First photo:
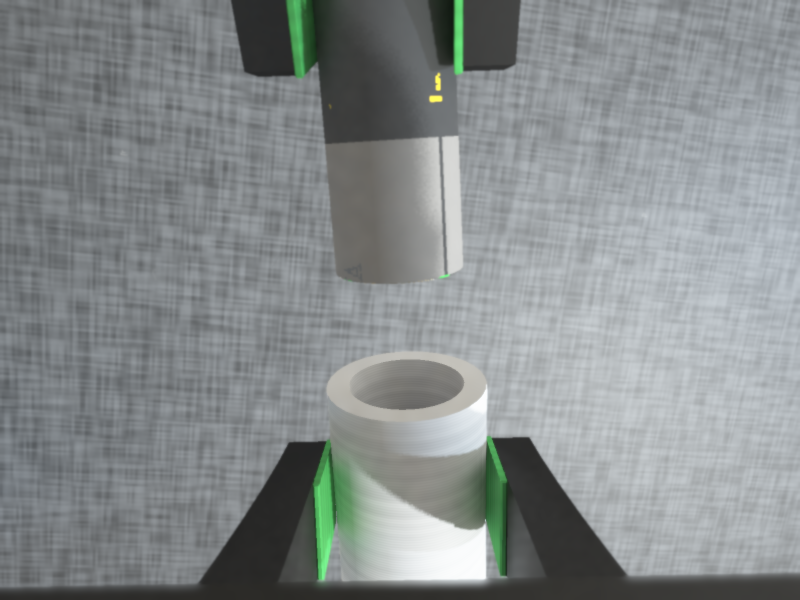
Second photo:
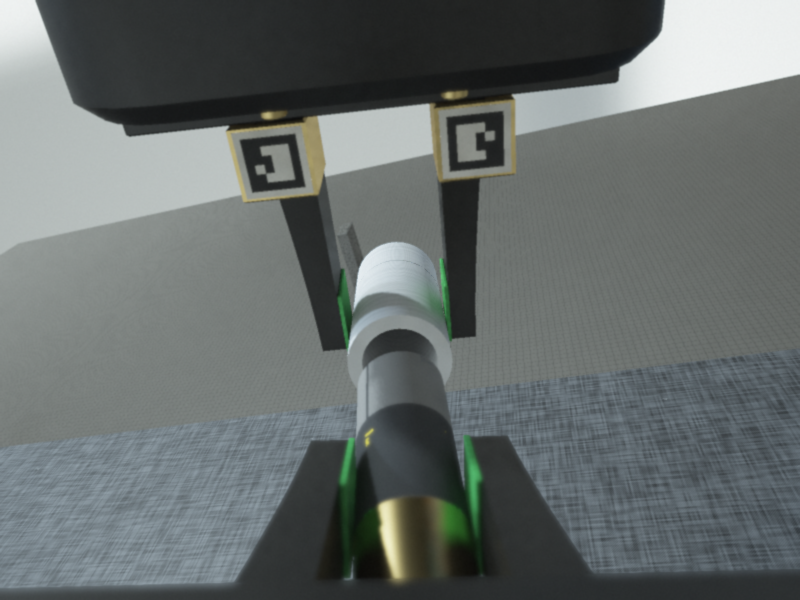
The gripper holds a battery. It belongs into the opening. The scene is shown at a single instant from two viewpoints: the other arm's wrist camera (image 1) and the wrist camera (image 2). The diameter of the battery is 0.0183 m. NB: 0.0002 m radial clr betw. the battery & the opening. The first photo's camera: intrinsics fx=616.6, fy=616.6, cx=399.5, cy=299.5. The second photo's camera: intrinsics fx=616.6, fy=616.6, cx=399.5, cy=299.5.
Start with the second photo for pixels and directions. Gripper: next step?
Swing the battery's rear end 3° towards the camera, pivoting on its tip. Move the battery 5.3 mm away from the camera. Then guide it straight in.
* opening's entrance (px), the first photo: (406, 382)
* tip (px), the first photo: (399, 270)
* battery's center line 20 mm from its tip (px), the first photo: (390, 127)
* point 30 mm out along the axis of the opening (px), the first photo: (399, 197)
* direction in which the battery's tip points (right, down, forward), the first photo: [0.06, 0.97, 0.25]
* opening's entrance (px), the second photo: (399, 362)
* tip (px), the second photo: (400, 387)
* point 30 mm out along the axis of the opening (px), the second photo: (402, 434)
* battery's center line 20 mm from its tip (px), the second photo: (405, 448)
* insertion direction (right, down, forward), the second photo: [-0.02, -0.39, 0.92]
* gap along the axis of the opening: 20.2 mm
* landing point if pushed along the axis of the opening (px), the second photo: (399, 343)
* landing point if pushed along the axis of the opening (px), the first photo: (404, 397)

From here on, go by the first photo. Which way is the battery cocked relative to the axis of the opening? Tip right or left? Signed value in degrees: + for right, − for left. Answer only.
+1

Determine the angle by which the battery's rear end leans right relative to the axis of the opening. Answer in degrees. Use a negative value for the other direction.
-1
